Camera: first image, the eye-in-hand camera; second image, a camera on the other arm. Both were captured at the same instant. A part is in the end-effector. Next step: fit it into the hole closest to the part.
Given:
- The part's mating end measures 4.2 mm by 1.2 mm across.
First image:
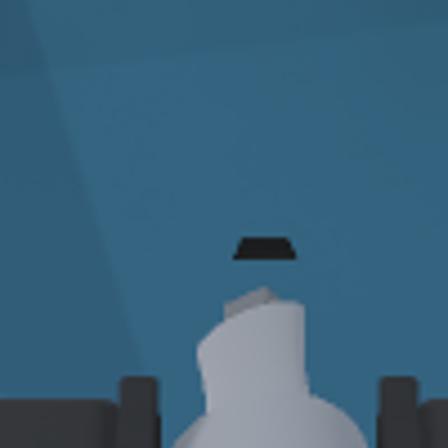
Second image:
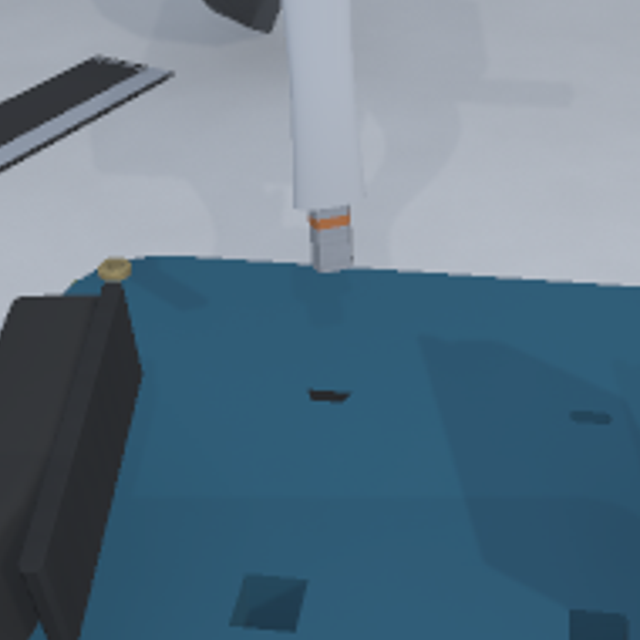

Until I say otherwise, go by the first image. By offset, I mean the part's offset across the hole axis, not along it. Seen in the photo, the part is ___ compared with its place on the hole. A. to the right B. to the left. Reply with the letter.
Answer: B
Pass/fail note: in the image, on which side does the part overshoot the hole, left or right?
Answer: Left
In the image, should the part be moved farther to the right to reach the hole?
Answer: Yes
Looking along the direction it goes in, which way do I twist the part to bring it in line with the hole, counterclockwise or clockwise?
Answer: Twist it 25° clockwise.
